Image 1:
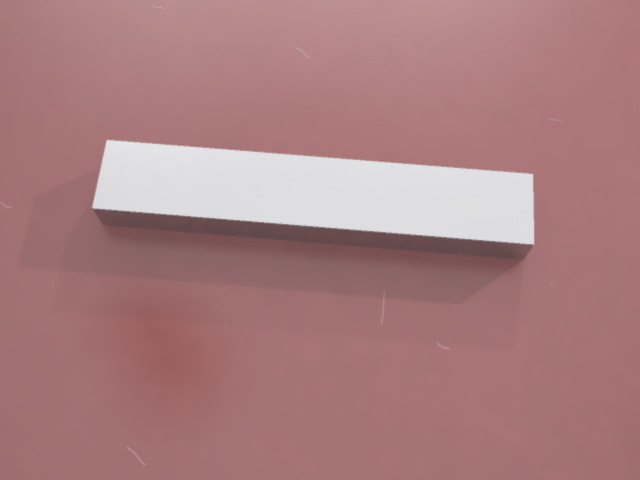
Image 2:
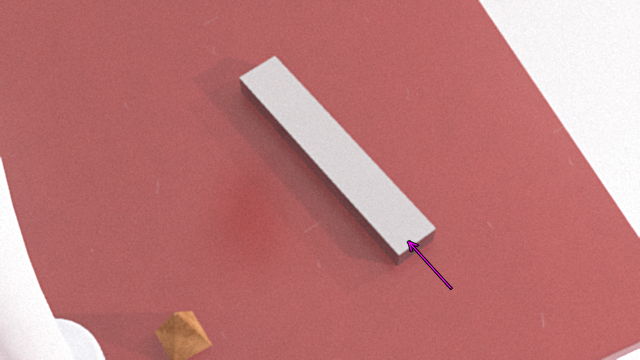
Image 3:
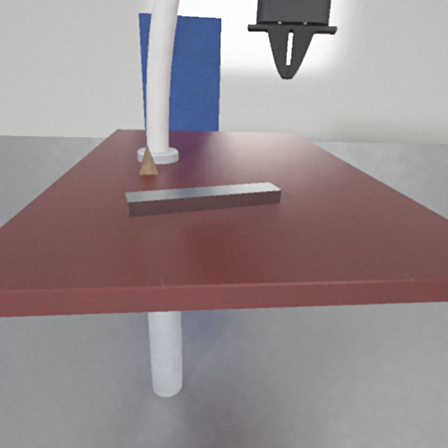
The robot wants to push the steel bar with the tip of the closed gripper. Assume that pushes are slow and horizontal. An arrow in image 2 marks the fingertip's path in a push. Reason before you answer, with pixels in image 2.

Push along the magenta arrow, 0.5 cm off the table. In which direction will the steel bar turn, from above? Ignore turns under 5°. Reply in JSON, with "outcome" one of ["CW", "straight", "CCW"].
Center of mass: [333, 156]
Path: [451, 288] to [408, 242]
The line of the push goes through the center of mass.
That leaves almost no lever to turn it.
Answer: {"outcome": "straight"}
